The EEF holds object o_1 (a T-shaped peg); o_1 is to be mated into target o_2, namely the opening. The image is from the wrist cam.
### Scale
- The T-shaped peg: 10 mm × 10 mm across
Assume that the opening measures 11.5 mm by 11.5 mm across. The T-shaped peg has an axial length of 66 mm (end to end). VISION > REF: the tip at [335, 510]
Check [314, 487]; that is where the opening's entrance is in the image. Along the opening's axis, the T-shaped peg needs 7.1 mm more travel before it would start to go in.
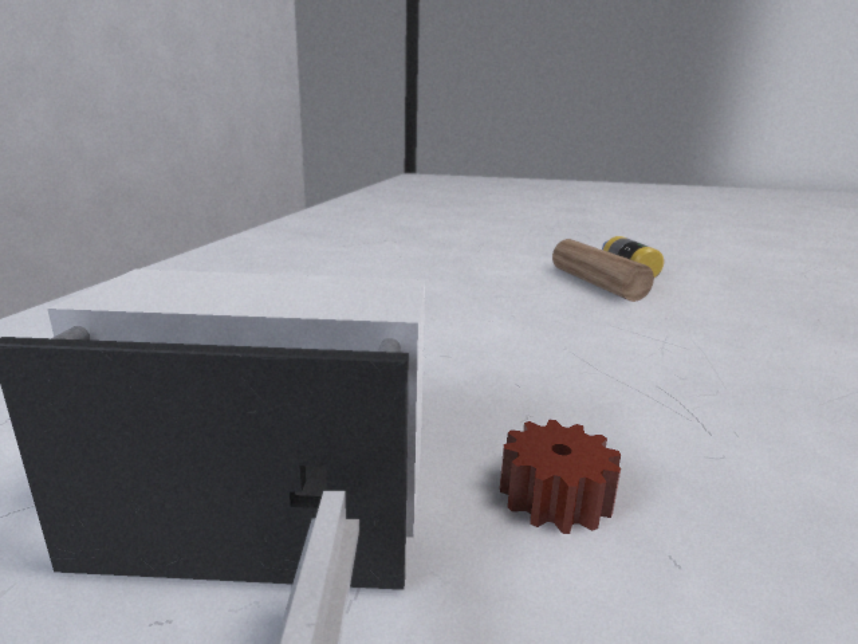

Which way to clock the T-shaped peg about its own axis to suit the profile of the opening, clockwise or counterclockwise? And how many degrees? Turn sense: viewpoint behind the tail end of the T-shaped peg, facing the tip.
0°
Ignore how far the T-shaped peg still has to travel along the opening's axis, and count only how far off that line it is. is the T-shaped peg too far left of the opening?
no
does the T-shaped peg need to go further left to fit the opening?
yes
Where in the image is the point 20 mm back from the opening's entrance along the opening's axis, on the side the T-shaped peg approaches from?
[288, 554]
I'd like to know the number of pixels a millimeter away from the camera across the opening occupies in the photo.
3.6
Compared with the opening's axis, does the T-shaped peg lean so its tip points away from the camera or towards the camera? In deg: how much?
Away, 1°
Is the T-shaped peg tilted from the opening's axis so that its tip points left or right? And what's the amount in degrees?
Left, 2°
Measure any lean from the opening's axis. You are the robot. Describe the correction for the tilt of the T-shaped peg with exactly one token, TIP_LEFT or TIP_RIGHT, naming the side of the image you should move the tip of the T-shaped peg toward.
TIP_RIGHT
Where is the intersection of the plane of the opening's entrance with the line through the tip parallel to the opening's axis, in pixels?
[341, 489]
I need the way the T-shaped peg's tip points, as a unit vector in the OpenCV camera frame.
[-0.01, -0.35, 0.94]
